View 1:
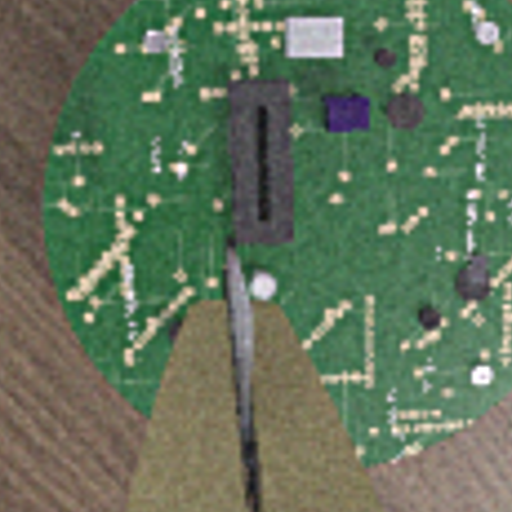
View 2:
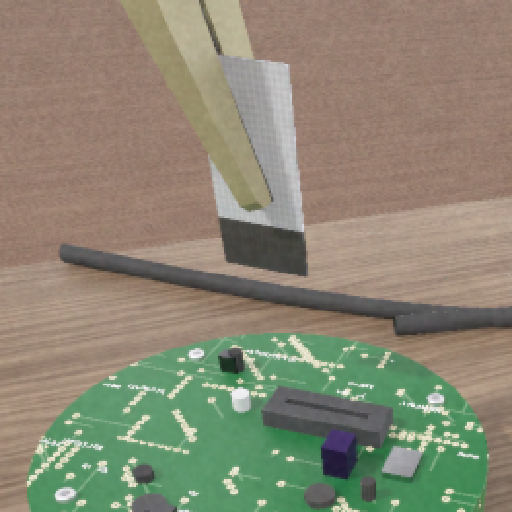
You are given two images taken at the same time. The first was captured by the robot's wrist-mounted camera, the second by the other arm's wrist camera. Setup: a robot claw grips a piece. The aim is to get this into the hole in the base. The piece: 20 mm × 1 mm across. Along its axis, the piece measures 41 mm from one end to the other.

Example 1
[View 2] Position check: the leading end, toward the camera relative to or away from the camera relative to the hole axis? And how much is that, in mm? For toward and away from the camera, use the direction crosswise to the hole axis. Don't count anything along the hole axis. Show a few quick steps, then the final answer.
Leading end at (266, 268), hole at (327, 407)
Gap along the axis ≈ 28.0 mm
Pushed straight in, it lands at (280, 377)
Its miss has a component of 33.3 px away from the camera
Scale that way ≈ 2.27 px/mm
Offset = 33.3 / 2.27 = 14.7 mm
Answer: away, 14.7 mm
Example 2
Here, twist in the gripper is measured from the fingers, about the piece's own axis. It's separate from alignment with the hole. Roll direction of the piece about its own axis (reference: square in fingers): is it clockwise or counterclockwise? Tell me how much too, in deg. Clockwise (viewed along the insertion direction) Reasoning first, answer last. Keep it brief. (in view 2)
Across its leading end, its midline runs from (226, 260) to (307, 276)
Square in the fingers, that would run from (226, 260) to (307, 276)
So it's rolled about 0°
Answer: 0°
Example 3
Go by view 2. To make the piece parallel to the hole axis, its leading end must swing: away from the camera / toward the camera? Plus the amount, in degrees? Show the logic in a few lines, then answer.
If it were straight, the piece would be seen about 65° from end-on
It's seen about 65° from end-on
Its rear end leans 65 - 65 = 0°
Answer: 0°
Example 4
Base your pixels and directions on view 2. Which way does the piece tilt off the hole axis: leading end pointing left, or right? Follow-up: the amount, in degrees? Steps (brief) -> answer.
Leading end at (266, 268)
30 mm back along its center line: (247, 120)
If it were straight, that would be at (247, 120)
The difference has a component of 0.0 px right
At about 5.16 px/mm, that's 0.0 / 5.16 = 0.0 mm
Its rear end leans asin(0.0 / 30) = 0° that way
Answer: 0°
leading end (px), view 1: (226, 295)
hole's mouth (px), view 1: (262, 164)
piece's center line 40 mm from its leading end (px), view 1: (246, 388)
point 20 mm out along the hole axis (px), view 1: (274, 184)
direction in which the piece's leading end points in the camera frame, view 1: [0.00, -0.26, 0.96]
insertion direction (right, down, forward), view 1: [0.00, -0.26, 0.96]
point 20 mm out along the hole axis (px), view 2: (321, 331)
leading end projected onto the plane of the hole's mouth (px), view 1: (217, 252)
